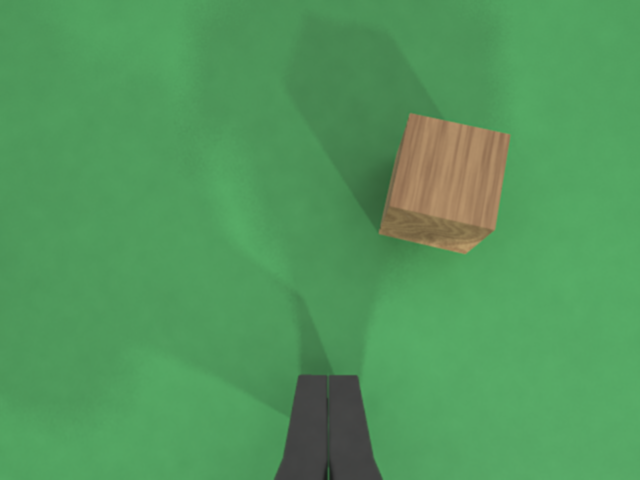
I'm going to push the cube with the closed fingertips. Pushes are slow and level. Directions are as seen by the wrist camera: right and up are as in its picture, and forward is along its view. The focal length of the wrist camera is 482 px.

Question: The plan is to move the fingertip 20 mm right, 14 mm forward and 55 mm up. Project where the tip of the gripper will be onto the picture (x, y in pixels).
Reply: [395, 201]

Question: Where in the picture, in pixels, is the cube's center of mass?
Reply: [439, 188]

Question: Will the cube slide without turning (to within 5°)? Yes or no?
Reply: No
